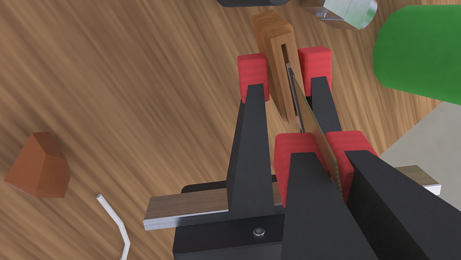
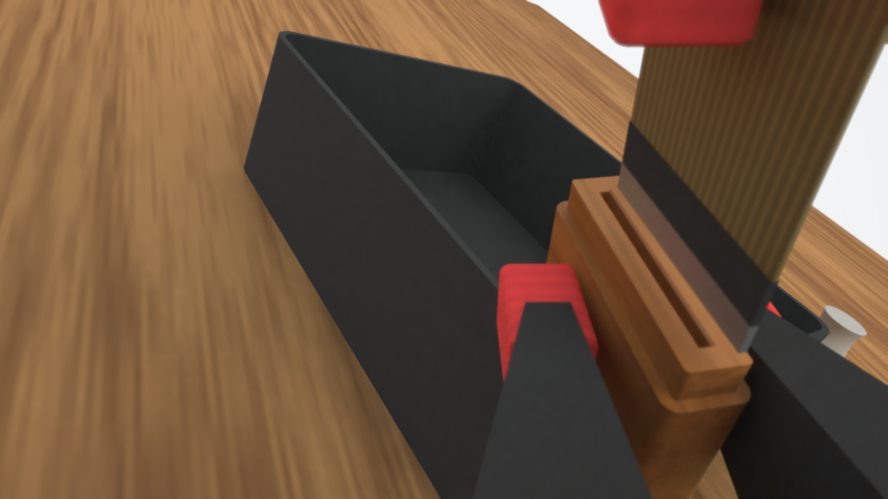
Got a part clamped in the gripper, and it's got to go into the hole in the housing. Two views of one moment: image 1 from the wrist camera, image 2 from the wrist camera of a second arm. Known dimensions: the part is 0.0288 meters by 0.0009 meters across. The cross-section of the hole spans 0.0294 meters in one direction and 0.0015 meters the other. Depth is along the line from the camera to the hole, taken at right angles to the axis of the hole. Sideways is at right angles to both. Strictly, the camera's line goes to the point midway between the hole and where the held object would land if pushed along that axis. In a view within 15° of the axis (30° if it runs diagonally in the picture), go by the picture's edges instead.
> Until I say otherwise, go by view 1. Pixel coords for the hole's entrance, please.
(290, 82)
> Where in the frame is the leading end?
(295, 99)
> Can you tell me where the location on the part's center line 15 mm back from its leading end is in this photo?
(304, 120)
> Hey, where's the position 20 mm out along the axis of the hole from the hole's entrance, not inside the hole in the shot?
(307, 107)
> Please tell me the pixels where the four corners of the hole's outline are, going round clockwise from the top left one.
(281, 45), (285, 43), (299, 115), (295, 116)
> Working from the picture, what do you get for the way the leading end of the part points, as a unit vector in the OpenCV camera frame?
[-0.03, -0.54, 0.84]
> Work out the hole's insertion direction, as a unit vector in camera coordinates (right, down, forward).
[-0.10, -0.51, 0.85]
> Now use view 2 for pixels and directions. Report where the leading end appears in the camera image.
(672, 257)
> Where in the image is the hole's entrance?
(648, 256)
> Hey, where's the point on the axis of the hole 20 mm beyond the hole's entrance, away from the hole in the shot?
(695, 115)
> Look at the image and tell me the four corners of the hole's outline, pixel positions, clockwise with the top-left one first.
(599, 190), (609, 189), (712, 344), (699, 346)
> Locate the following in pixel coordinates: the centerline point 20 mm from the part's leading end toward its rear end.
(716, 102)
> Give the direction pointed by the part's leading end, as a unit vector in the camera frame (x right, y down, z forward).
[0.04, 0.74, 0.67]
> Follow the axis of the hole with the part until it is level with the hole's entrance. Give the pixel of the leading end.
(662, 283)
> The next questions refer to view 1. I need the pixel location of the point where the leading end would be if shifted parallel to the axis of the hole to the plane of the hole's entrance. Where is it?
(292, 94)
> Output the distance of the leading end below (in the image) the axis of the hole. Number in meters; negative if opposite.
0.0048
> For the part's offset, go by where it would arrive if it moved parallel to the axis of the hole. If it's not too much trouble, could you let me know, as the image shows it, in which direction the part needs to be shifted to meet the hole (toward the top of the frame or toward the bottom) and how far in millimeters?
Toward the top of the frame, 4.8 mm
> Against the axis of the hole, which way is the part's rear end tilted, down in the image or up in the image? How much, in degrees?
down, 2°
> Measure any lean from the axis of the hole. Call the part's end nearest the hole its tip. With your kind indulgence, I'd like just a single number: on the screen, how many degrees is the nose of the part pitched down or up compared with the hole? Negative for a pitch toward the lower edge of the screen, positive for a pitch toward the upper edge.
+2°
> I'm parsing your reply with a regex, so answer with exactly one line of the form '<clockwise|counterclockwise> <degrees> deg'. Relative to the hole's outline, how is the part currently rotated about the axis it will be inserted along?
counterclockwise 2 deg
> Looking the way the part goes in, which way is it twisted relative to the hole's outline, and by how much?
Counterclockwise, 2°
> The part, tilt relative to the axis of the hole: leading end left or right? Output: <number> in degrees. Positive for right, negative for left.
4
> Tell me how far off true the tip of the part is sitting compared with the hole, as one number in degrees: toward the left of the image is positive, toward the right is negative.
-4°
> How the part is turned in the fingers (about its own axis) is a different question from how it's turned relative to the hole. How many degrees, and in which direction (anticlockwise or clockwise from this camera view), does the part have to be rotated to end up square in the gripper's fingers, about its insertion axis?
16°, clockwise
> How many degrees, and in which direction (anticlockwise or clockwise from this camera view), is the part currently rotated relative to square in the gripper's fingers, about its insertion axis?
16°, anticlockwise
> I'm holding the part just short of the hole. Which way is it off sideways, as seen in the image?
Right.
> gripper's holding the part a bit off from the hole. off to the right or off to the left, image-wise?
to the right
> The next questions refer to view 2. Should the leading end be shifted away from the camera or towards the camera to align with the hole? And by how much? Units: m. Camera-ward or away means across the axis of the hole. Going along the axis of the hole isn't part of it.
away, 0.0041 m
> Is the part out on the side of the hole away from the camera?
No
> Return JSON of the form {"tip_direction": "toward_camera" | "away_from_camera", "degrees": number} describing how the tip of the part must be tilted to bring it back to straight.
{"tip_direction": "toward_camera", "degrees": 3}
